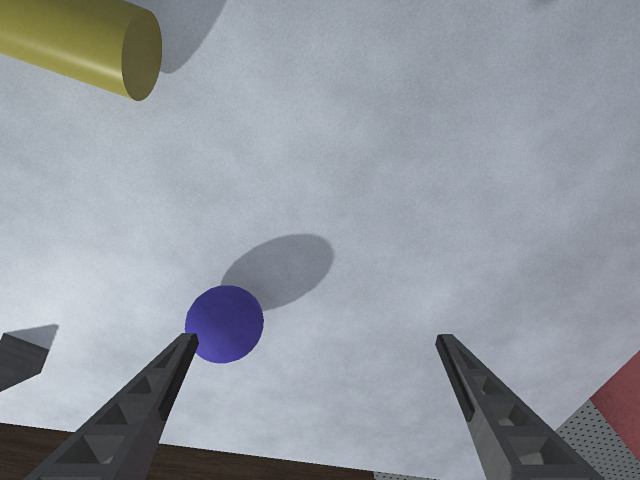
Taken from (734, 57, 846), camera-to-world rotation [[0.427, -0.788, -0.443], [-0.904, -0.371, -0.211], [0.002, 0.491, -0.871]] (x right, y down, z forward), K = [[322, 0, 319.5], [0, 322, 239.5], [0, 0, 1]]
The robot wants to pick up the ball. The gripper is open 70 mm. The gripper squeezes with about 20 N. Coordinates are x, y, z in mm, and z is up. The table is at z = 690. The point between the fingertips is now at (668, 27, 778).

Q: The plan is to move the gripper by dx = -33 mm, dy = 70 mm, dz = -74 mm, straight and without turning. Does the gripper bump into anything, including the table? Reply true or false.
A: false
